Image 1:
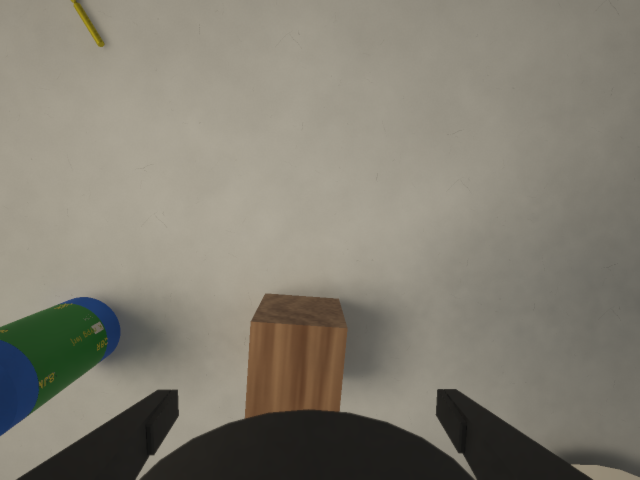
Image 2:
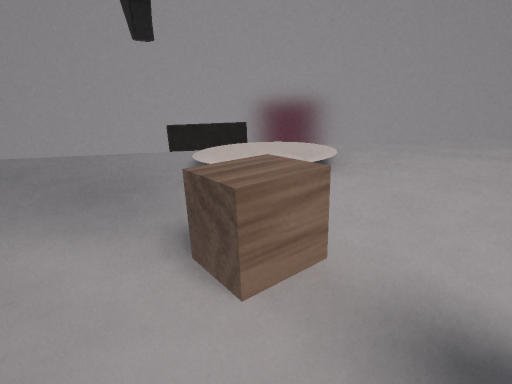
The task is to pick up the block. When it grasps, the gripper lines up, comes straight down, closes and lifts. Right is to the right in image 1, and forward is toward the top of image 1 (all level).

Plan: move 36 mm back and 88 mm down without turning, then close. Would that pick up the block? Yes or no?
Yes
